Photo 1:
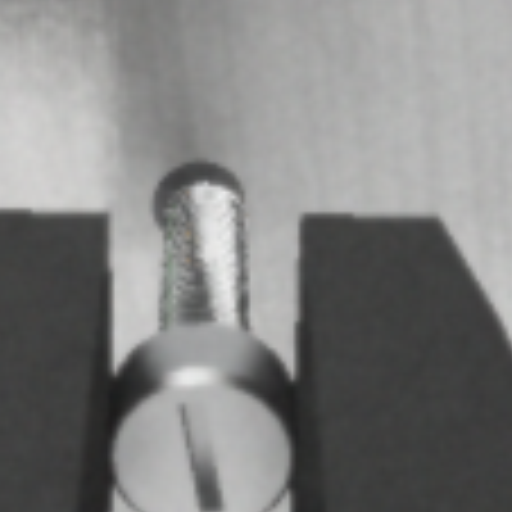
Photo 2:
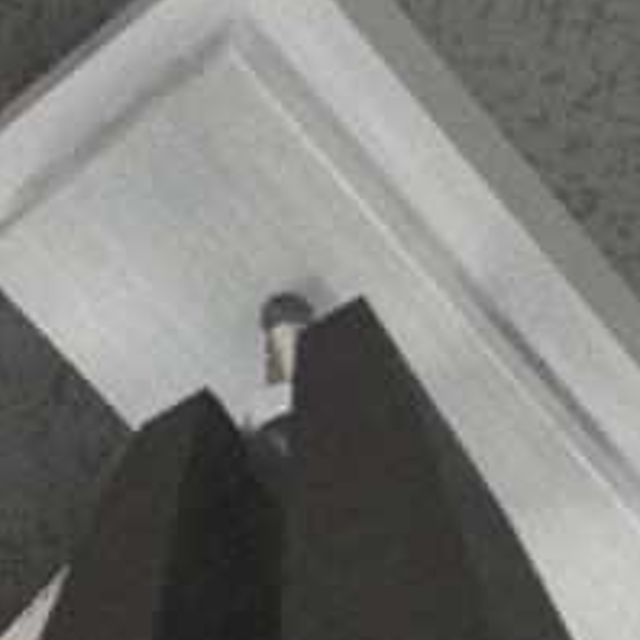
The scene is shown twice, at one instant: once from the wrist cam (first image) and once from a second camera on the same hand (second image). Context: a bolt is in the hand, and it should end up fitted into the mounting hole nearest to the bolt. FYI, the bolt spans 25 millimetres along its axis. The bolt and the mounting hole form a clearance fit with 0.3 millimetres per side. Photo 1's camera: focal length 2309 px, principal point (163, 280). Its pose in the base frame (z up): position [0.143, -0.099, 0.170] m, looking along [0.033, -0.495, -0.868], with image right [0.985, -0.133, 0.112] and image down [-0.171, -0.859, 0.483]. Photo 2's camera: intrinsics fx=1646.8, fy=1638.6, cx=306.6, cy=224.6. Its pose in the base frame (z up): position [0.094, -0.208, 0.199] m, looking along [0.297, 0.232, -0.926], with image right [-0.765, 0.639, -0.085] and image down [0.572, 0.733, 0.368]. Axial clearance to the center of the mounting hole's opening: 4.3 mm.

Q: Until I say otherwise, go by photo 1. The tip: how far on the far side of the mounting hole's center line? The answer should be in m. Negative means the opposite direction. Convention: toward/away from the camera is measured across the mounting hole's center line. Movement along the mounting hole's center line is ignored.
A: -0.0011

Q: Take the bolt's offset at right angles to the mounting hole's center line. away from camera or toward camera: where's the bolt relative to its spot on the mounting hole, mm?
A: toward camera, 1.1 mm

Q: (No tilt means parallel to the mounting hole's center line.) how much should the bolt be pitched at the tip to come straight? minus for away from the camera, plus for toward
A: +2°
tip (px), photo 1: (205, 219)
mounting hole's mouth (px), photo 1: (198, 203)
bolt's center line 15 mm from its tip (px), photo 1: (203, 351)
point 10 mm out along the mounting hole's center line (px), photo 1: (221, 285)
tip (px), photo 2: (290, 344)
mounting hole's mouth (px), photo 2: (287, 318)
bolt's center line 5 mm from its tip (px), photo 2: (291, 364)
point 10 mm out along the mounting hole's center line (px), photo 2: (277, 362)
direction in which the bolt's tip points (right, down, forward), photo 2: [-0.03, -0.30, 0.95]
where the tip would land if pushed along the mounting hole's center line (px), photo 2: (294, 326)
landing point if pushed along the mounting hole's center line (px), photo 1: (196, 186)
